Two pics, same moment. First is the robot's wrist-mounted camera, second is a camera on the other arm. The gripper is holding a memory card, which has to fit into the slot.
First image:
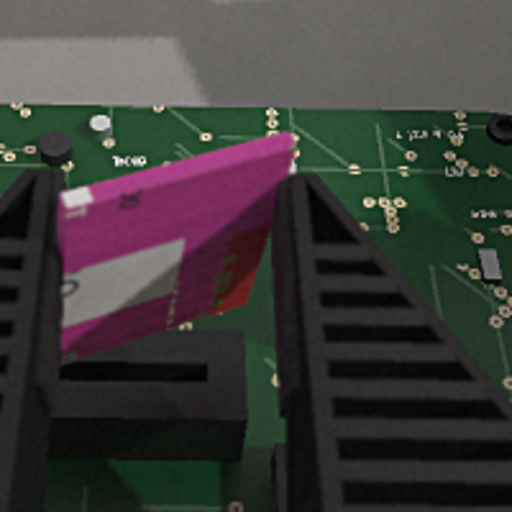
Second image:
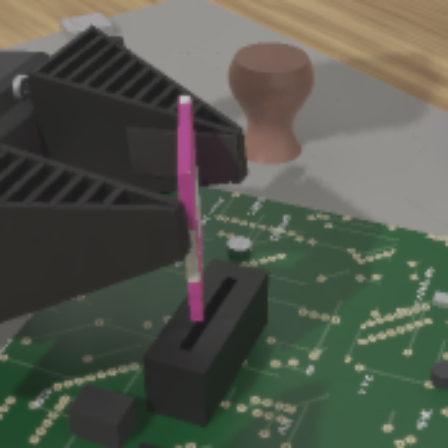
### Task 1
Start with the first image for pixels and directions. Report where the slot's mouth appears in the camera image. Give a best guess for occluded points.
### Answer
(113, 371)

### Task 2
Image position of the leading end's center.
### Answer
(153, 326)

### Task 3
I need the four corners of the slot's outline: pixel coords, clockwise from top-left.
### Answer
(20, 361), (206, 364), (207, 381), (17, 378)

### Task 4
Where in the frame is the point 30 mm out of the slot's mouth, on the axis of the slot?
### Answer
(103, 243)

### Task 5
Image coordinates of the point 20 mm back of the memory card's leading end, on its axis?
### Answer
(169, 236)

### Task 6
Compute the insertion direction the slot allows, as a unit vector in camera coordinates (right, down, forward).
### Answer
[-0.02, 0.64, 0.77]

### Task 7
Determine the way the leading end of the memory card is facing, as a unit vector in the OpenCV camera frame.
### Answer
[-0.11, 0.63, 0.77]

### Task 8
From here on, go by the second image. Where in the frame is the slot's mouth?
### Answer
(209, 312)

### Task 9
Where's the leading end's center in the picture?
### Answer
(197, 277)

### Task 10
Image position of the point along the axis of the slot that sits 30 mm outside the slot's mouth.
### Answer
(207, 180)

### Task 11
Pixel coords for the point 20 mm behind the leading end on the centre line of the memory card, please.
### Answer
(189, 189)

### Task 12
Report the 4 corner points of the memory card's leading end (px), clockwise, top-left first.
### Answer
(191, 237), (202, 236), (203, 321), (191, 321)

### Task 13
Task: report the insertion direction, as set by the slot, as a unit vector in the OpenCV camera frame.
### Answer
[-0.01, 0.84, 0.54]

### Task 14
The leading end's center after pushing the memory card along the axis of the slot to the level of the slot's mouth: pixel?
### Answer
(198, 327)

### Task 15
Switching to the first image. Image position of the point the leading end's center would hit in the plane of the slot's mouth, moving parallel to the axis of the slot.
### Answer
(153, 372)

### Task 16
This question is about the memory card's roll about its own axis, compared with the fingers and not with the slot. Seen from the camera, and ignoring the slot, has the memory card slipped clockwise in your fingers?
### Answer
No

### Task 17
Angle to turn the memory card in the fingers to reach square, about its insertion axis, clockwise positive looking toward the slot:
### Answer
+23°

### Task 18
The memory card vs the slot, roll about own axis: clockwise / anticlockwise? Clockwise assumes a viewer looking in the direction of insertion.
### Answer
Anticlockwise

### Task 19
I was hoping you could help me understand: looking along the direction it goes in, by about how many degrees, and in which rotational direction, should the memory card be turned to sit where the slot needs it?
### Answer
23° clockwise

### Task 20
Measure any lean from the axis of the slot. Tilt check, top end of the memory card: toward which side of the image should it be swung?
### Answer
Left

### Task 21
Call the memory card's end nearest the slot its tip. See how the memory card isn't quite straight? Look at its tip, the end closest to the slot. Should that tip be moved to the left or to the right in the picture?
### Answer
Right
